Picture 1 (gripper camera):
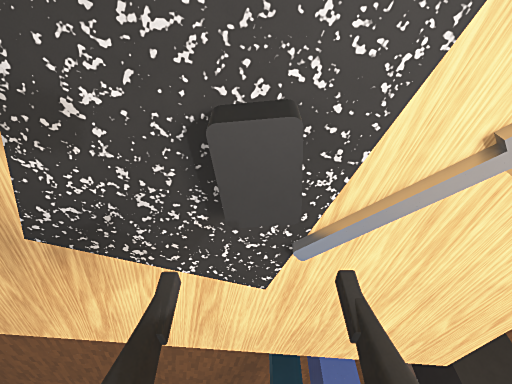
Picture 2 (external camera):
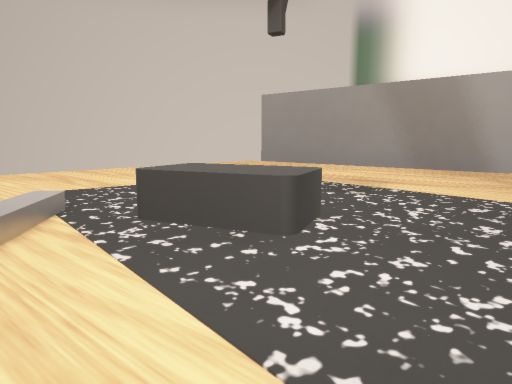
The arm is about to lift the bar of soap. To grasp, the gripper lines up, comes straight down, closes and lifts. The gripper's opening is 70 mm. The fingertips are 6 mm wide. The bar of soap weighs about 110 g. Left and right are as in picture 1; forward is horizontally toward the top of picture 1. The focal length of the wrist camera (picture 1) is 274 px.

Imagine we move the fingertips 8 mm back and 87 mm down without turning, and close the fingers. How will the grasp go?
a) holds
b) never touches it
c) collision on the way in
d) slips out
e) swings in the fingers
a
